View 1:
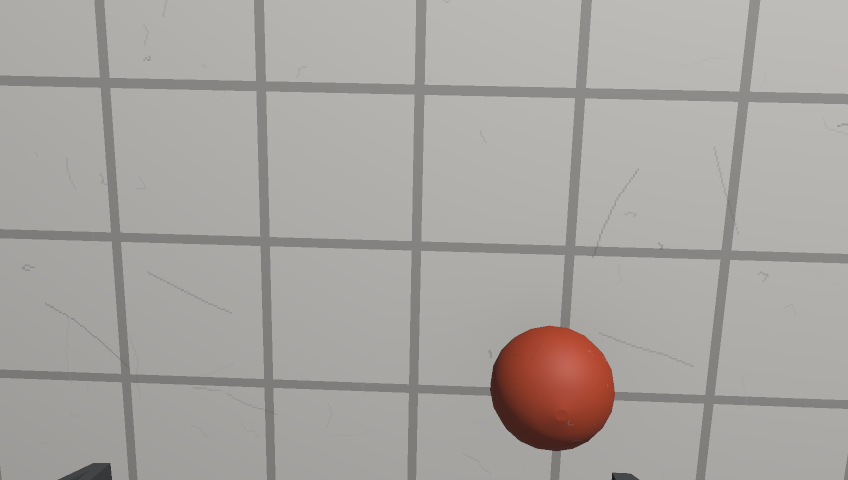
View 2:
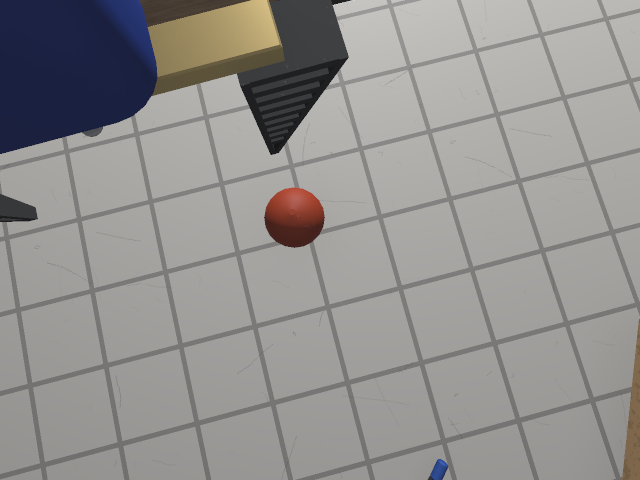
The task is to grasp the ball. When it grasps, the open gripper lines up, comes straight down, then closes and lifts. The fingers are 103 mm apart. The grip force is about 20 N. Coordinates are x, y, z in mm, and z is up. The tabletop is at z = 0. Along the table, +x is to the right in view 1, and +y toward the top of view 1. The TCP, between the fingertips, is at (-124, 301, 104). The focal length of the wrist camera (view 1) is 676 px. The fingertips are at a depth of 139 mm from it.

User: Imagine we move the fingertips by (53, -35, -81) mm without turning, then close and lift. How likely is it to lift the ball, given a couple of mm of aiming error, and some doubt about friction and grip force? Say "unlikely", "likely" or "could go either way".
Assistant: unlikely

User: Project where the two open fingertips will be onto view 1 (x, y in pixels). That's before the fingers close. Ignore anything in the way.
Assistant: (395, 443) and (710, 448)
